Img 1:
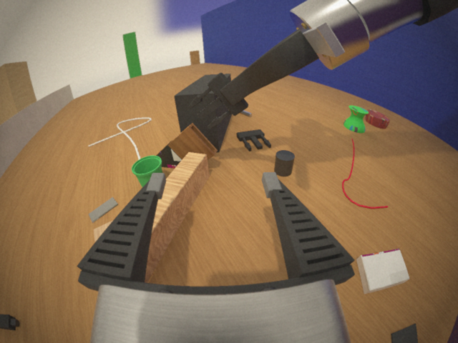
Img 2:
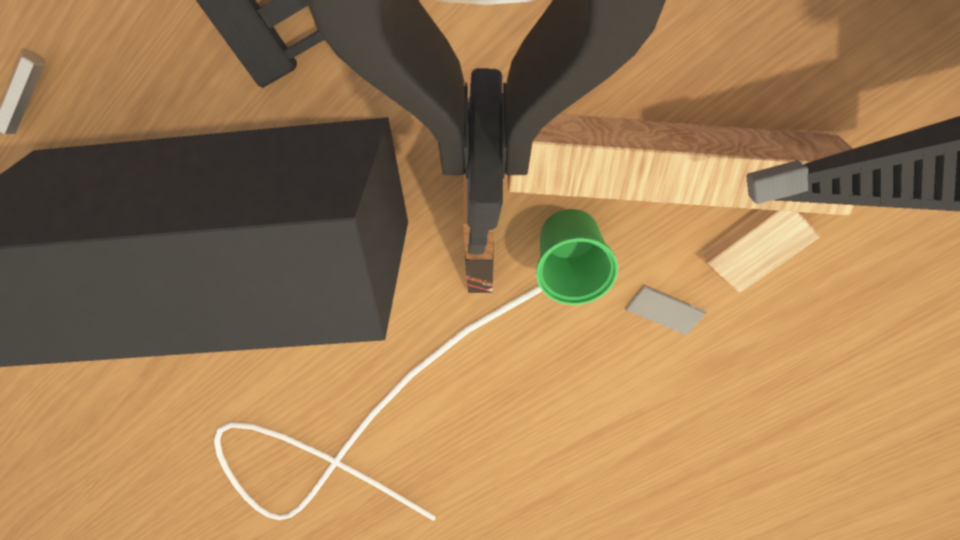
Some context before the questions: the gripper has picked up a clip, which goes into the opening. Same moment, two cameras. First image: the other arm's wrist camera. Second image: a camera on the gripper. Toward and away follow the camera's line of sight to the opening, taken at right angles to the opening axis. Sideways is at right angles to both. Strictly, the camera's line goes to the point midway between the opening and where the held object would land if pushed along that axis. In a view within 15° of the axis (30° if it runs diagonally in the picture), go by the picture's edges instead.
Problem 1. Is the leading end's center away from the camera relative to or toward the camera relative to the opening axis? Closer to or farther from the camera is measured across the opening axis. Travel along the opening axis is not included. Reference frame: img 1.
toward
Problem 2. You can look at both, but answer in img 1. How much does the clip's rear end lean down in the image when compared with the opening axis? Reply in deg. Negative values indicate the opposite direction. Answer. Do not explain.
0
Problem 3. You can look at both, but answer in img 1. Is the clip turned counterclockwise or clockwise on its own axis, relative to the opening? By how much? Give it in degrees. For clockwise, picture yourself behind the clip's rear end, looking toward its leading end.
0°
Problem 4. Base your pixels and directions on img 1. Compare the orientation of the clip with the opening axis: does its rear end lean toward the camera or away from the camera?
toward
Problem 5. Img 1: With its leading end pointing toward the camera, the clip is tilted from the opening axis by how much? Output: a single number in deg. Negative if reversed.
-4
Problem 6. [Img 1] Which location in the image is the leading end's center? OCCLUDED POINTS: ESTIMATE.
[199, 116]
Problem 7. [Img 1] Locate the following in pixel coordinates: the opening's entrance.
[203, 139]
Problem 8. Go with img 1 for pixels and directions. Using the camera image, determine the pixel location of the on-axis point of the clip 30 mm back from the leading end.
[221, 99]
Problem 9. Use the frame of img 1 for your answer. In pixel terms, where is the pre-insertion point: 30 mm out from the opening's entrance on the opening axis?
[224, 123]
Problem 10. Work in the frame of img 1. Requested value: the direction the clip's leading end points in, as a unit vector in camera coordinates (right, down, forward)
[-0.72, 0.36, 0.59]
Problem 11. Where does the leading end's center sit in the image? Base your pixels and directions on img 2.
[476, 207]
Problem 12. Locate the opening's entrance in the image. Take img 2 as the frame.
[478, 170]
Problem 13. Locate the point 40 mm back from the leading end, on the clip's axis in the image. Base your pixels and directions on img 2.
[485, 145]
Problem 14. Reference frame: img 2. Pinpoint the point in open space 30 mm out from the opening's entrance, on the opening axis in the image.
[477, 124]
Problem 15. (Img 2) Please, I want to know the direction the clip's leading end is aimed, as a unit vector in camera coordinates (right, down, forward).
[-0.06, 0.29, 0.95]
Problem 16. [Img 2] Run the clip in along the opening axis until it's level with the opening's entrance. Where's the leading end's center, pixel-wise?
[476, 224]
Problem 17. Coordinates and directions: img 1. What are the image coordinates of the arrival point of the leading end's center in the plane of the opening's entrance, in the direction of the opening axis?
[190, 124]
